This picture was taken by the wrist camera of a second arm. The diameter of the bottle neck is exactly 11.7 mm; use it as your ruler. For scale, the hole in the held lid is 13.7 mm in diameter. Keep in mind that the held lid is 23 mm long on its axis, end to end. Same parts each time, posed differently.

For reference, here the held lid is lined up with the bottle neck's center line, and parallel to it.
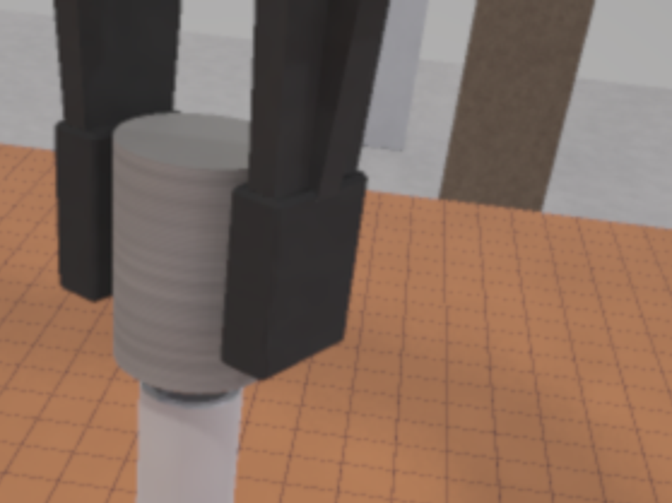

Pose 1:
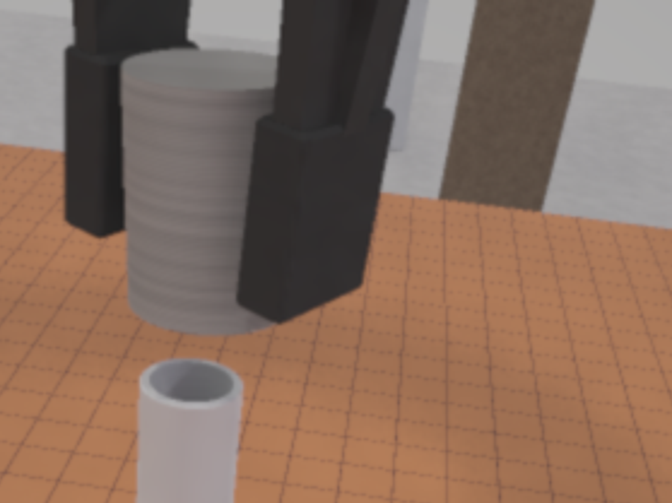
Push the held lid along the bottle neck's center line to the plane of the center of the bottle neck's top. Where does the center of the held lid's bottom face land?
(205, 381)

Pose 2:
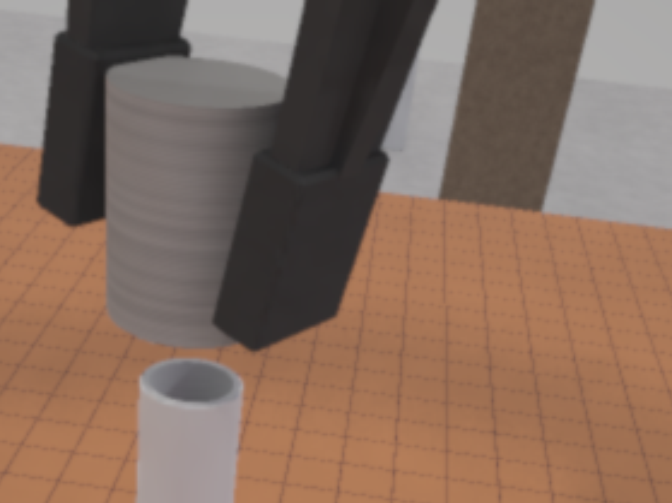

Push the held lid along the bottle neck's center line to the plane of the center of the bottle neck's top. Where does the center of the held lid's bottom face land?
(185, 384)

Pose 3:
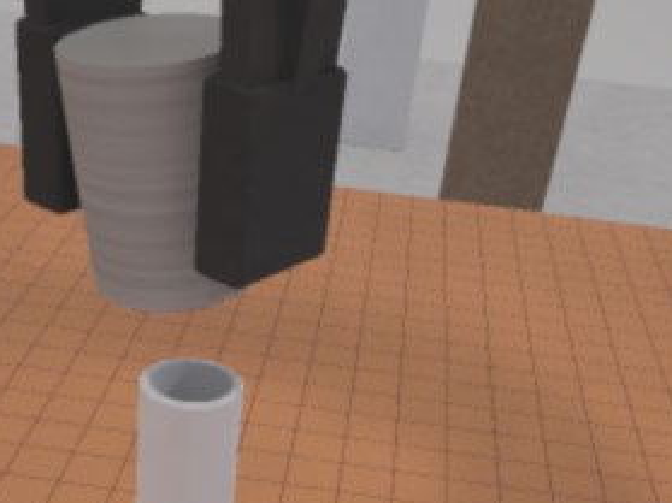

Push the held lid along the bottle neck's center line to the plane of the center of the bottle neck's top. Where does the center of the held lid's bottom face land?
(172, 375)

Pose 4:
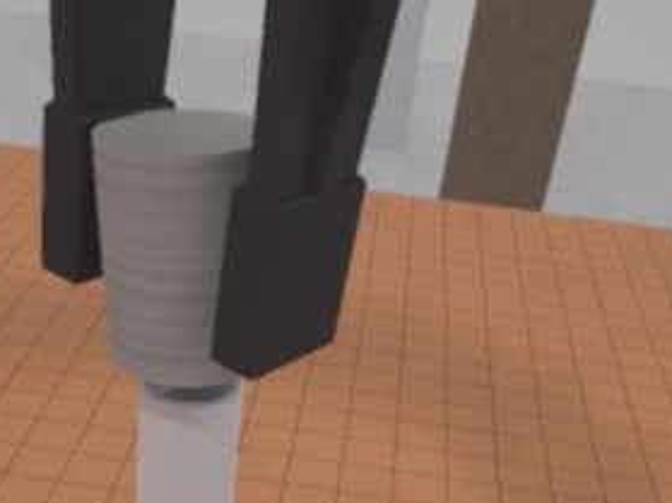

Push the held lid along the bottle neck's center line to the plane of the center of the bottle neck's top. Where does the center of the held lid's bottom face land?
(188, 382)

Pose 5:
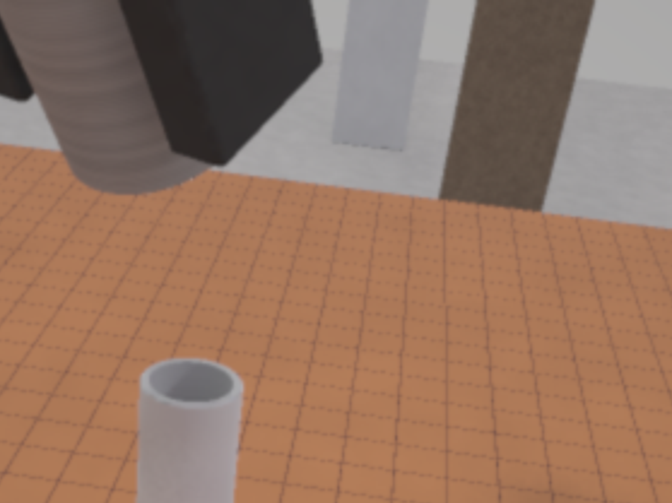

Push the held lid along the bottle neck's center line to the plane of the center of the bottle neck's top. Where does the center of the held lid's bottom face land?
(150, 407)

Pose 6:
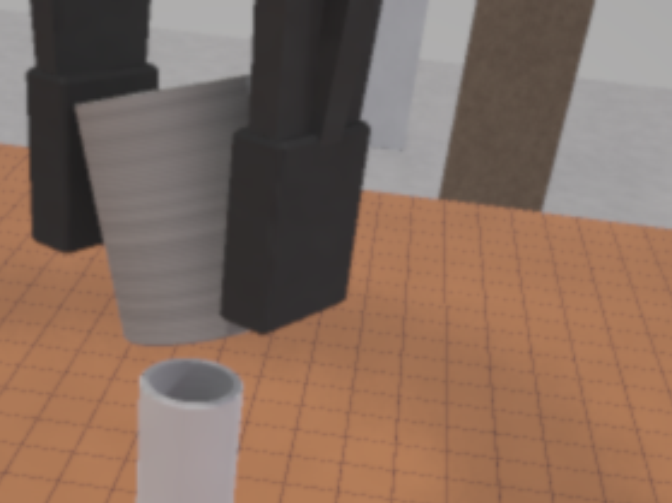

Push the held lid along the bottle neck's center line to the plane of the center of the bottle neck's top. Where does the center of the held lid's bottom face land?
(201, 386)

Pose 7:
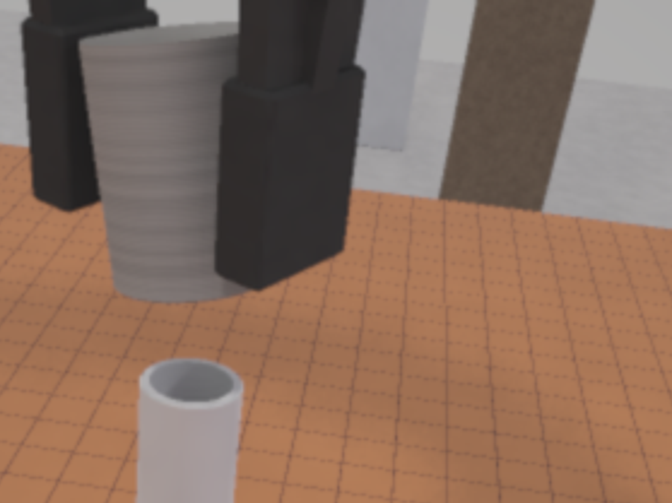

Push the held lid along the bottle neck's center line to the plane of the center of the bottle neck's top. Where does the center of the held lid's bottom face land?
(191, 380)
